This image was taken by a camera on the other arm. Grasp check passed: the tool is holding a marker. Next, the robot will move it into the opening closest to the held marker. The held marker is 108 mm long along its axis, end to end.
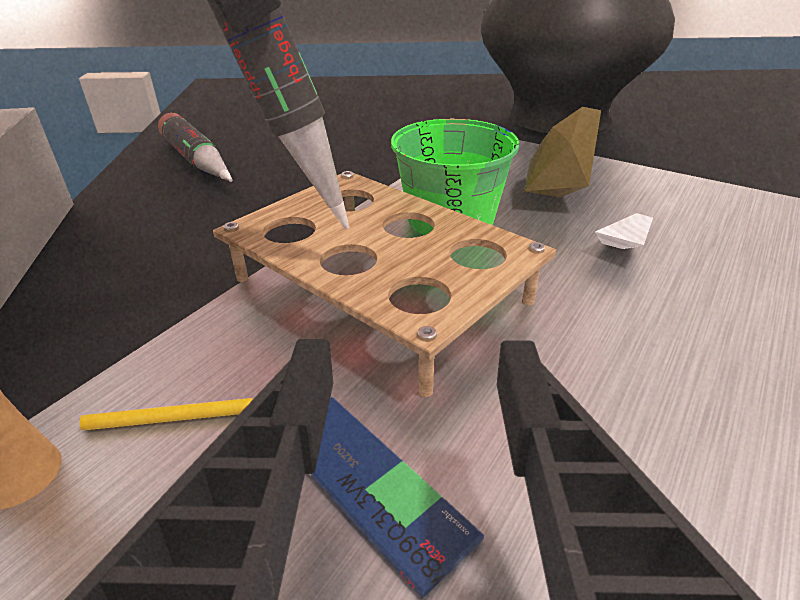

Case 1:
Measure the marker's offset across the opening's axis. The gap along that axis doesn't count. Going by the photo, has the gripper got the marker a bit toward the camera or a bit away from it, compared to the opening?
A bit toward the camera, 3.4 mm.

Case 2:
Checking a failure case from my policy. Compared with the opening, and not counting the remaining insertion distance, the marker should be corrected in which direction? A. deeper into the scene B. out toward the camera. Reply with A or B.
A

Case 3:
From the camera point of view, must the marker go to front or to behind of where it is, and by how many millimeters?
To behind, 3.4 mm

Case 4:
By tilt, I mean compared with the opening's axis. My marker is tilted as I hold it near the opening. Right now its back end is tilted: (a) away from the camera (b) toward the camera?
a

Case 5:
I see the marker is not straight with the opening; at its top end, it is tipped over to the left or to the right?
It is tipped to the left.
